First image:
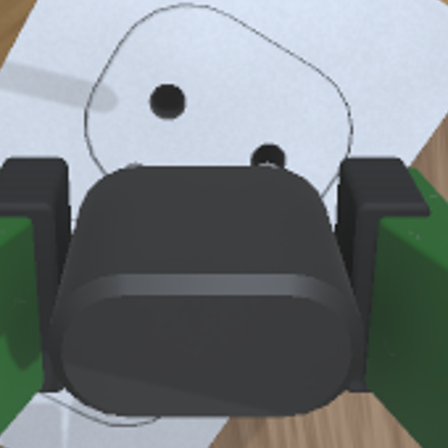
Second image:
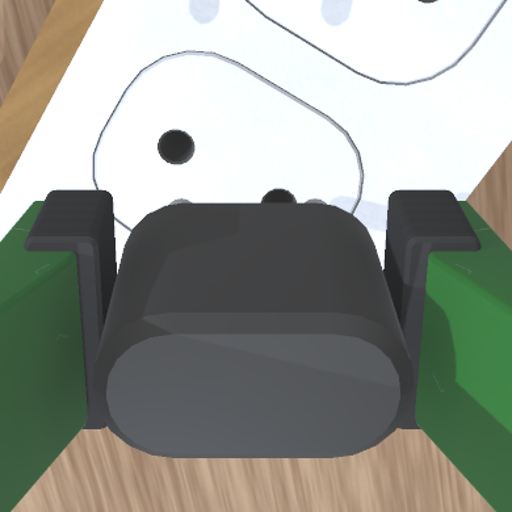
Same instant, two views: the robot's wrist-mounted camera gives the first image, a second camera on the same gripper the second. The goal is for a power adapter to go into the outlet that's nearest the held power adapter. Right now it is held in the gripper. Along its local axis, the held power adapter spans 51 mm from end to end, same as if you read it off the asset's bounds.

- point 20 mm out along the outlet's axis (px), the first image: (223, 170)
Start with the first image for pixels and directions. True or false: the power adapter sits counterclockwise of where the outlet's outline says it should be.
True.
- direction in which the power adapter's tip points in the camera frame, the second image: [0.00, -0.43, 0.90]
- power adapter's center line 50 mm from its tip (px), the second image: (253, 392)
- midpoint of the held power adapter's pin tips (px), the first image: (201, 175)
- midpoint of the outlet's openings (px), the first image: (218, 131)
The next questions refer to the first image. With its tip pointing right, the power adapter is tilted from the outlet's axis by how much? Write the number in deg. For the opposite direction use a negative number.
+1
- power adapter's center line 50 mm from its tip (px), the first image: (206, 352)
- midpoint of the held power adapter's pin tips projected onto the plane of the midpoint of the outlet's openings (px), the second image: (248, 167)
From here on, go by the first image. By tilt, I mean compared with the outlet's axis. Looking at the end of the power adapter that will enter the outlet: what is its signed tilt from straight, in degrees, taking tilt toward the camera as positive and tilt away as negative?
2°
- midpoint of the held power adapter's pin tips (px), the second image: (248, 211)
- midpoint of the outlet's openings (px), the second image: (228, 176)
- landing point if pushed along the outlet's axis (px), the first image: (198, 141)
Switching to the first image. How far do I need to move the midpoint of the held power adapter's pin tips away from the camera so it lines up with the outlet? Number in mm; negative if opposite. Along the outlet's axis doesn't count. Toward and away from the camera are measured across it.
-1.2
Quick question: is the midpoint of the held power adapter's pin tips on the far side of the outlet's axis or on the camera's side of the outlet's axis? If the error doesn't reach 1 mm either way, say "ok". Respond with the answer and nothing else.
far side
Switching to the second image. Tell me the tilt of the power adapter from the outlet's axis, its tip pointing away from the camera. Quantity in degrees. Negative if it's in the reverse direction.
+3
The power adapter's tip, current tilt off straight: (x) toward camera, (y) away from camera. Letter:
y
